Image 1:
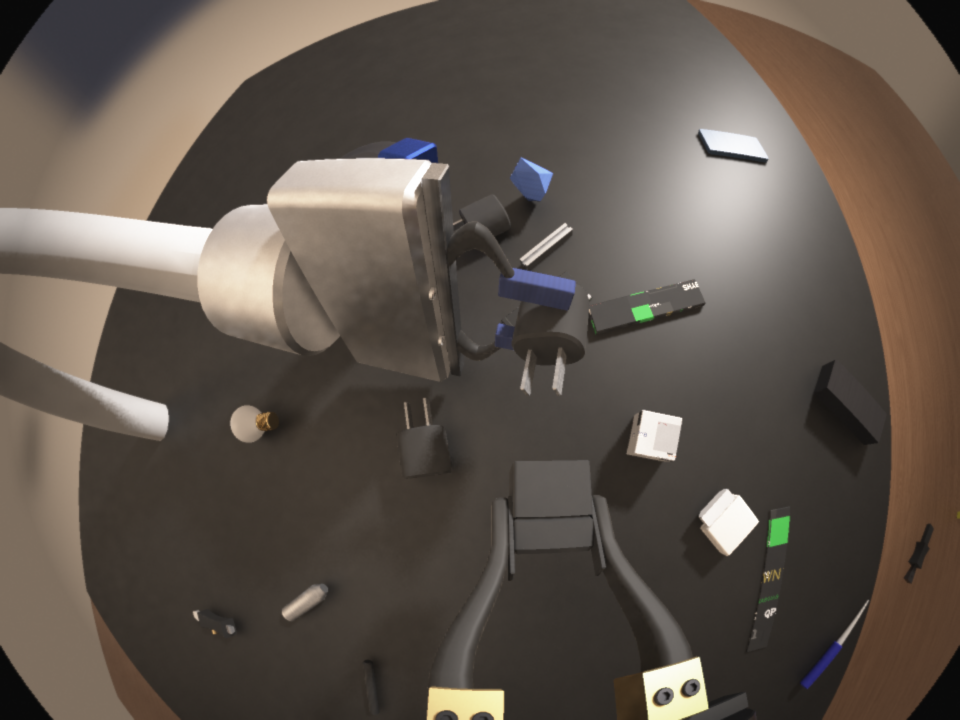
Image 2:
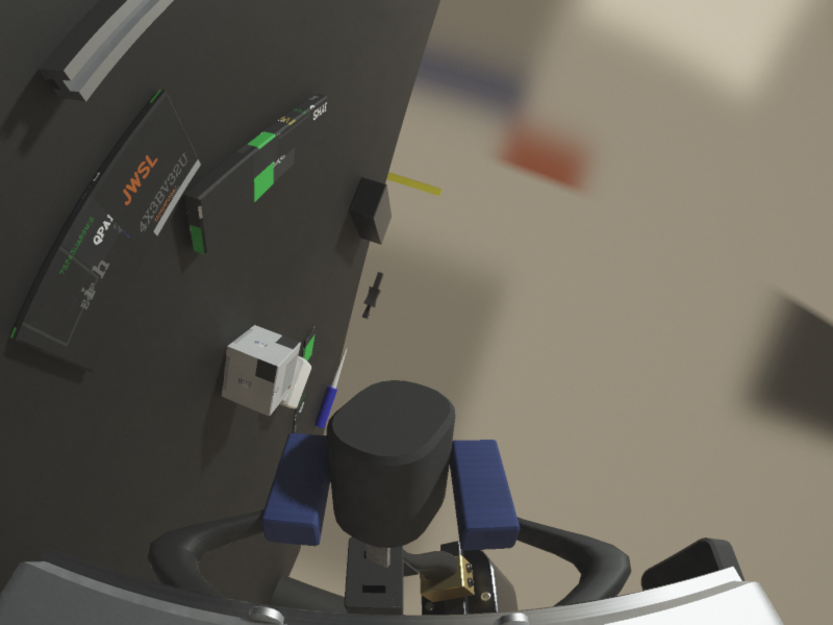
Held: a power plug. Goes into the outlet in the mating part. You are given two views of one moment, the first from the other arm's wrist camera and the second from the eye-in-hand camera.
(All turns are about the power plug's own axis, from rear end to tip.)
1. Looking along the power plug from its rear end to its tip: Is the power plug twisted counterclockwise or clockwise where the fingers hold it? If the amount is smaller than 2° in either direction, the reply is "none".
clockwise
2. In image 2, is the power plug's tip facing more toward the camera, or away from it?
away
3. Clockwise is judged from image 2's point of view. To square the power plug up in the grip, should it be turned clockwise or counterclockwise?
counterclockwise
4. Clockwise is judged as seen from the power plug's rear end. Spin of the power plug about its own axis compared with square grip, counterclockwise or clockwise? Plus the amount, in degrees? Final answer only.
clockwise, 28.5°
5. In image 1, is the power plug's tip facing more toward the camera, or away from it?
toward
